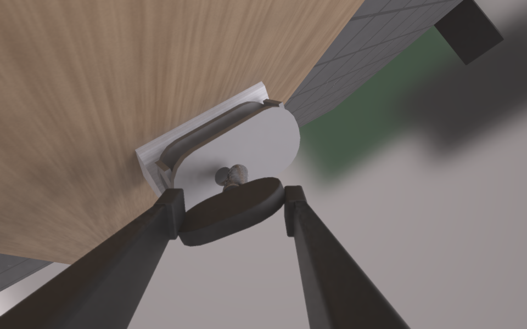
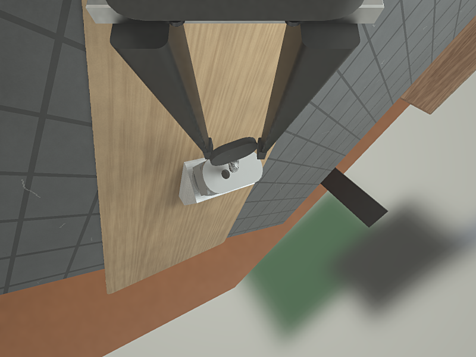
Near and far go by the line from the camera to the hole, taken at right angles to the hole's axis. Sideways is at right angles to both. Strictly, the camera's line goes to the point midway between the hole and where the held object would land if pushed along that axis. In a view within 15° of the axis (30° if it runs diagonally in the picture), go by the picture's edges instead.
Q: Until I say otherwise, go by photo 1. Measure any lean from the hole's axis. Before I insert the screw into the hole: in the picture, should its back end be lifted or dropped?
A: Lifted

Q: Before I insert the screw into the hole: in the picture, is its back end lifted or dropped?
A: Dropped

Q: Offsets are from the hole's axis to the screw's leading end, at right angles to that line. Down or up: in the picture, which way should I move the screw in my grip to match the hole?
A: down

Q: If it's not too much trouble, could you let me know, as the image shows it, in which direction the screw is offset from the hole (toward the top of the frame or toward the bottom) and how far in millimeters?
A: Toward the top of the frame, 5.4 mm

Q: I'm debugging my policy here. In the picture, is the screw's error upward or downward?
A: Upward

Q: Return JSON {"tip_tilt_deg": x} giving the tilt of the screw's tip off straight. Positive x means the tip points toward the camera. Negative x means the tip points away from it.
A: {"tip_tilt_deg": -29}
